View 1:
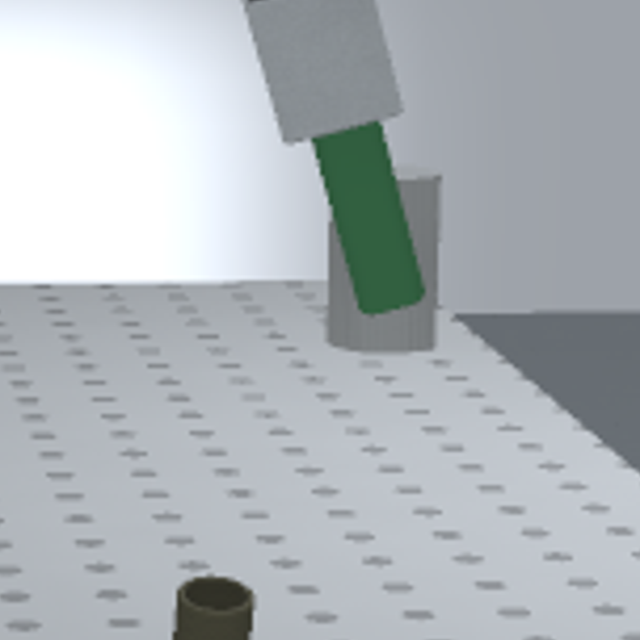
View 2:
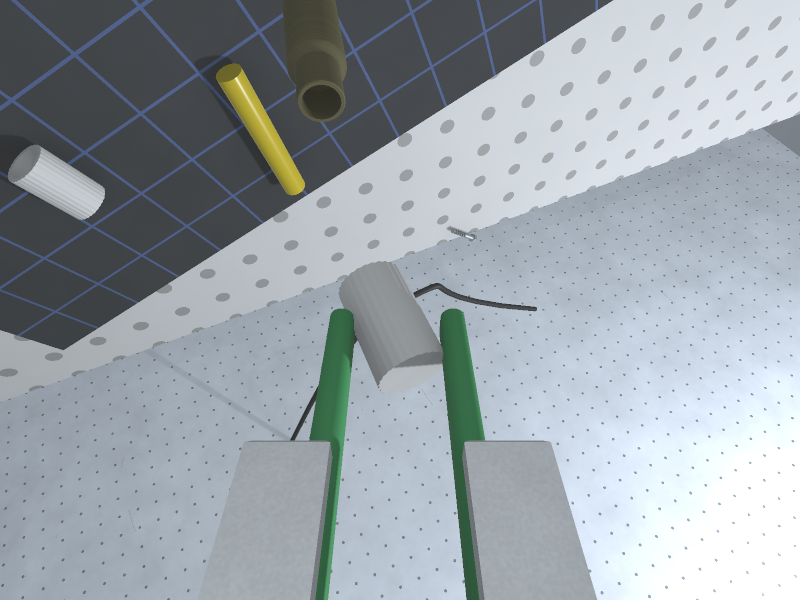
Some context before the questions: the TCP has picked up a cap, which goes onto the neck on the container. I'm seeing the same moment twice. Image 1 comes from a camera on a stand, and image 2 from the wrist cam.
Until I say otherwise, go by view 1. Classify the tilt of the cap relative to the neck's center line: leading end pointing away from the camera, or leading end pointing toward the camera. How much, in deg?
toward, 13°
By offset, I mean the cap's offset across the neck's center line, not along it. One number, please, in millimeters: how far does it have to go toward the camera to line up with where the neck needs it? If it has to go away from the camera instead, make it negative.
+11.5 mm
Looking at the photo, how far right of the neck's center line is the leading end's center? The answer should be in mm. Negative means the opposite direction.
+25.3
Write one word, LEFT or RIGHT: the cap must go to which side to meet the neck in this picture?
LEFT
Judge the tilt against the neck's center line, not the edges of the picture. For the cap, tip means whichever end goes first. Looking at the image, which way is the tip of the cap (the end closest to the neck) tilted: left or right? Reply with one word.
right
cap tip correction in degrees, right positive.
-5
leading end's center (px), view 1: (380, 343)
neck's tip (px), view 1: (216, 594)
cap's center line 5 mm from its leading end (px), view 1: (381, 316)
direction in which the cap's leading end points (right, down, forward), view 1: [-0.02, 0.96, 0.26]
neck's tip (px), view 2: (321, 102)
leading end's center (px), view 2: (370, 284)
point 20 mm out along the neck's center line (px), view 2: (327, 147)
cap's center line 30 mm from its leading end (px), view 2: (411, 369)
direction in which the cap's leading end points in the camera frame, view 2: [-0.39, -0.76, 0.52]
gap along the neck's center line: 49.5 mm
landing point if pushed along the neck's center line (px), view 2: (351, 167)
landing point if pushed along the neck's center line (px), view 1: (353, 578)
